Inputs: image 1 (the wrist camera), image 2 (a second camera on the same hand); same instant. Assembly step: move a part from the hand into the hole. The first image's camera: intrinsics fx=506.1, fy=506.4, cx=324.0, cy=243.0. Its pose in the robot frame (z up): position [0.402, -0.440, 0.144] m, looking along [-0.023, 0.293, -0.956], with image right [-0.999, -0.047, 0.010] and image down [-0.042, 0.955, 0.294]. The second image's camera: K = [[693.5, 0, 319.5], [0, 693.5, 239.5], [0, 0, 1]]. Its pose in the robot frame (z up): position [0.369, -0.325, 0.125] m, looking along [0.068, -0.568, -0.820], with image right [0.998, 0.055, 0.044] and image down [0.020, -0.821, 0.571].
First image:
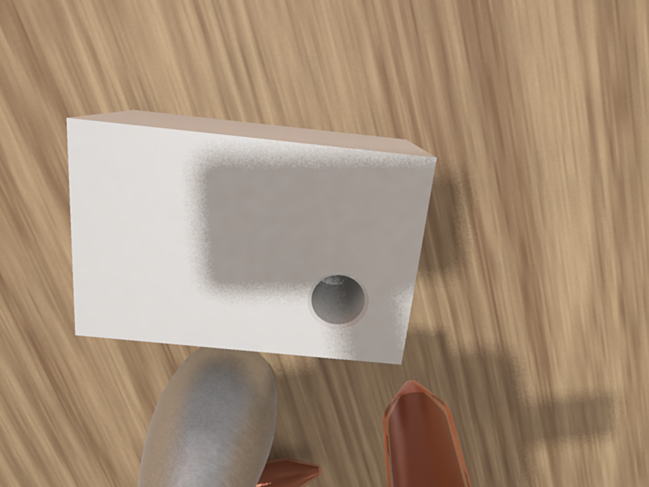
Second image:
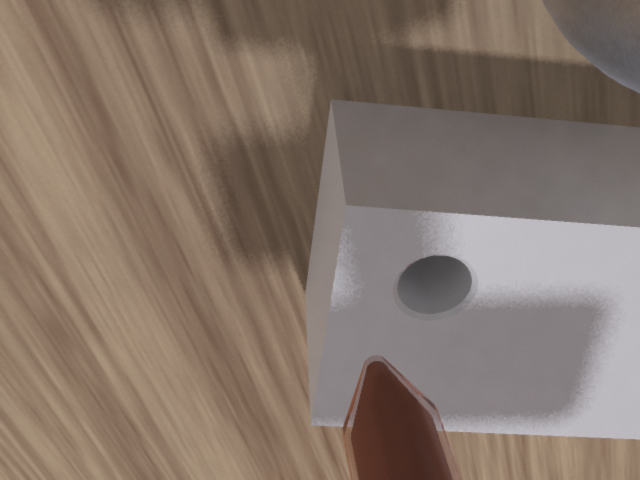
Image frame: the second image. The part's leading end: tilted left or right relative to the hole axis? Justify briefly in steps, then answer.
Leading end at (374,363)
10 mm back along its center line: (390,424)
If it were straight, that would be at (384,425)
The difference has a component of 6.3 px right
At about 8.63 px/mm, that's 6.3 / 8.63 = 0.7 mm
Its rear end leans asin(0.7 / 10) = 4° that way, so its leading end points left
Final answer: Left
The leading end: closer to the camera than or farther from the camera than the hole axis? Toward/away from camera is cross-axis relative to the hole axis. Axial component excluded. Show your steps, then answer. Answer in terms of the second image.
The second image: leading end at (374,363), hole at (435,288)
The first image: leading end at (411,386), hole at (338,301)
Let g be the gap along the axis, d the offset away from the second image's camera, and s the offset to the right in the second image
s ≈ -10.7 mm
In the second image it looks 7.1 mm out along the axis: 0.65 g + 0.76 d + 0.05 s = 7.1
In the first image it looks 16.8 mm out along the axis: 0.4 g - 0.9 d + 0.14 s = 16.8
Solving: g = 23.4 mm, d = -9.9 mm
Final answer: Closer
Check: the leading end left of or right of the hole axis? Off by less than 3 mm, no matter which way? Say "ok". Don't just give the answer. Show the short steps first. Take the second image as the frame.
Leading end at (374,363), hole at (435,288)
Gap along the axis ≈ 23.4 mm
Pushed straight in, it lands at (358,255)
Its miss has a component of 67.9 px left
Scale that way ≈ 6.34 px/mm
Offset = 67.9 / 6.34 = 10.7 mm
Final answer: Left
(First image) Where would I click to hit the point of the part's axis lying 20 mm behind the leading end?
(424,463)
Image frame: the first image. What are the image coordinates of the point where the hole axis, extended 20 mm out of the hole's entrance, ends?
(342,344)
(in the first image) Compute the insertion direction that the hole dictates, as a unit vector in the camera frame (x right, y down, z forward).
[-0.01, -0.29, 0.96]
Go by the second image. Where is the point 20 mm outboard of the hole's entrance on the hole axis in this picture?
(461,379)
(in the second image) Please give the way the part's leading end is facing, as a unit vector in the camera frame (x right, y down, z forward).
[-0.12, -0.56, 0.82]
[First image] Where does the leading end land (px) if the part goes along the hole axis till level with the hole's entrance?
(393,329)
